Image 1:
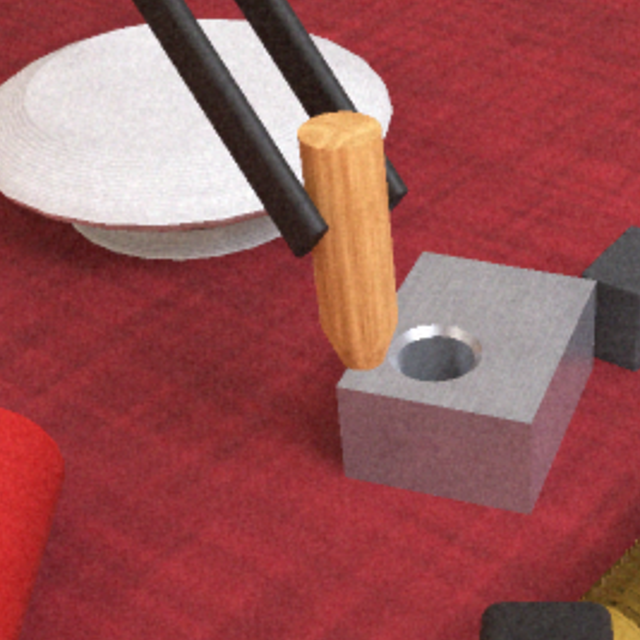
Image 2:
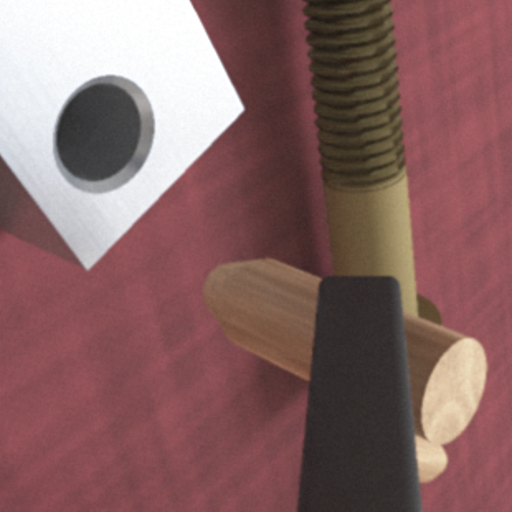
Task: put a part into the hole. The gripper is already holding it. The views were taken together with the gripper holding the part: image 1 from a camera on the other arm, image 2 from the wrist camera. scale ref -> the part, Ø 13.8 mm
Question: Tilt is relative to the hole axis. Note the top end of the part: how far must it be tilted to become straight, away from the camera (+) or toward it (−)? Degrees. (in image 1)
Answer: -2.1°
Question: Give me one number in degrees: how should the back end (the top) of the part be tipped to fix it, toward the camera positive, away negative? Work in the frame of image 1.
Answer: +2.1°
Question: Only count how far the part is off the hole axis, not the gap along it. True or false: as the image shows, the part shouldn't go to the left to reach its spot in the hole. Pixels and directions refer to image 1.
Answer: True
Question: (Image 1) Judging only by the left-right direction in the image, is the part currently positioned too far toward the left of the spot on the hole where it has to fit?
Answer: Yes
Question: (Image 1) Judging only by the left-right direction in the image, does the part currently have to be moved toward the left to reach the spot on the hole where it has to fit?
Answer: No
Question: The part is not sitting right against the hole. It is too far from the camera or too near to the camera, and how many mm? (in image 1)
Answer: Too near to the camera, by 21.6 mm.
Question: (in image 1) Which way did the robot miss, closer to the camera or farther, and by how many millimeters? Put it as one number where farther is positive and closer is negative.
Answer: -21.6 mm
